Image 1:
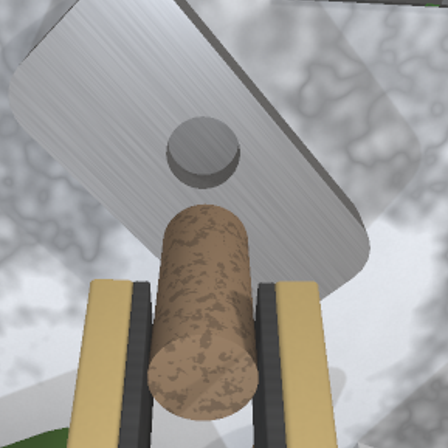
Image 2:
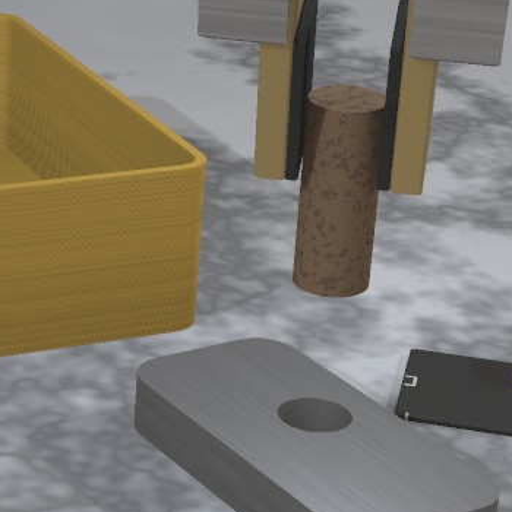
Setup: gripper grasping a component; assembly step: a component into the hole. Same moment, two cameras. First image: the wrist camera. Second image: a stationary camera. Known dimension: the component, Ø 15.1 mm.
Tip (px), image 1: [205, 243]
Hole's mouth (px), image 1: [203, 153]
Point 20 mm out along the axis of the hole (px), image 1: [202, 192]
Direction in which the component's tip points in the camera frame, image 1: [0.02, -0.62, 0.79]
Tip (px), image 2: [330, 281]
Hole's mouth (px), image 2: [314, 414]
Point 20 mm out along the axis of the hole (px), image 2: [323, 327]
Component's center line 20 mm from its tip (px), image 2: [339, 187]
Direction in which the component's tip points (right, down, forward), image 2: [-0.03, 0.90, 0.44]
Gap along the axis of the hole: 32 mm
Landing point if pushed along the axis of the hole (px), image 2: [315, 425]
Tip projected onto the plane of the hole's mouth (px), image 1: [206, 174]

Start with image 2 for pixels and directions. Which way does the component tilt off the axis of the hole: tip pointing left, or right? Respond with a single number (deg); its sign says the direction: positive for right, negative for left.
0.4

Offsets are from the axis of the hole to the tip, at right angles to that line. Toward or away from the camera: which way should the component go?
Away from the camera

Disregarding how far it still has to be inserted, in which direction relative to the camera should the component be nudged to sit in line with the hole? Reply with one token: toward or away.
away

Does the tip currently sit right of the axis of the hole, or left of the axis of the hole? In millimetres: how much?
0 mm

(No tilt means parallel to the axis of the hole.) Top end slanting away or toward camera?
toward

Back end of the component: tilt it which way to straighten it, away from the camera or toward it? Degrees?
Away from the camera, 1.7°
